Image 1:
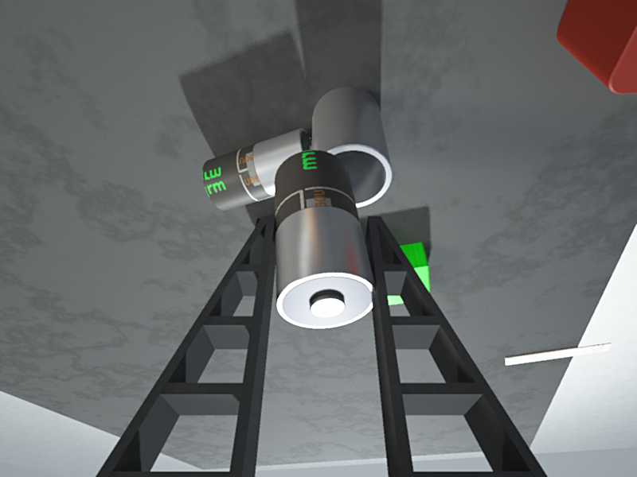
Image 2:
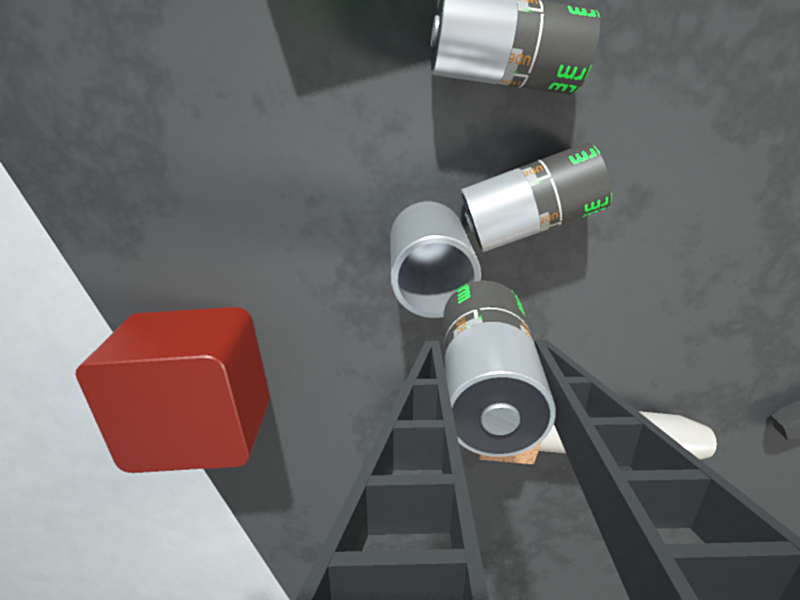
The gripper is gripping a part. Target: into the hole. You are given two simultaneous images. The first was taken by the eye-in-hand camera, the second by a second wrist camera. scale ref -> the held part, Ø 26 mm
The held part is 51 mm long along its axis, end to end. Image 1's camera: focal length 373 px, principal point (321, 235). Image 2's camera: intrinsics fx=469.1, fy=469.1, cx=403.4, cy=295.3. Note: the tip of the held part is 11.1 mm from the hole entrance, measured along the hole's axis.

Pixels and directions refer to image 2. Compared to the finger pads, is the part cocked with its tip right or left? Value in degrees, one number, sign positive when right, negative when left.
+5
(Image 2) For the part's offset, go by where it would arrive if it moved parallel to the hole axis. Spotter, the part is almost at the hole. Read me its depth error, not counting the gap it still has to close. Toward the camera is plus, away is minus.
-13 mm
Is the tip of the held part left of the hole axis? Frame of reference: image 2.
No
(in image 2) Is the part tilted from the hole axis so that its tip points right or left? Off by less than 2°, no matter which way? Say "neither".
Right
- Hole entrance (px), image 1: (351, 179)
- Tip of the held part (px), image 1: (312, 180)
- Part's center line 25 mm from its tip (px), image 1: (318, 233)
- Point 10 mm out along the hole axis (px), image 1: (352, 196)
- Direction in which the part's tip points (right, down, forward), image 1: [-0.09, -0.73, 0.67]
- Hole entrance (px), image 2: (436, 279)
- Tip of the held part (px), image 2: (482, 315)
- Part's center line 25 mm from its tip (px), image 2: (489, 358)
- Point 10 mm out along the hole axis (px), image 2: (438, 291)
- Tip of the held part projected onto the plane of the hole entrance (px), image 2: (476, 300)
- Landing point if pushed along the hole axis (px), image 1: (312, 161)
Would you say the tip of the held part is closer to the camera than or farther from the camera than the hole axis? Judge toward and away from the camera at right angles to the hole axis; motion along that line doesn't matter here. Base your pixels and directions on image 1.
Closer
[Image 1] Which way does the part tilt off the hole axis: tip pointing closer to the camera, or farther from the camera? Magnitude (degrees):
0°
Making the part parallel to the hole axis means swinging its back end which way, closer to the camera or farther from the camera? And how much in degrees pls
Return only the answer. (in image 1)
0°
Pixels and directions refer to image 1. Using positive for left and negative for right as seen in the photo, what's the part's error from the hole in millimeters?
+14 mm
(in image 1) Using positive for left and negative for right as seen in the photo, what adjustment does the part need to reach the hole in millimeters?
-14 mm
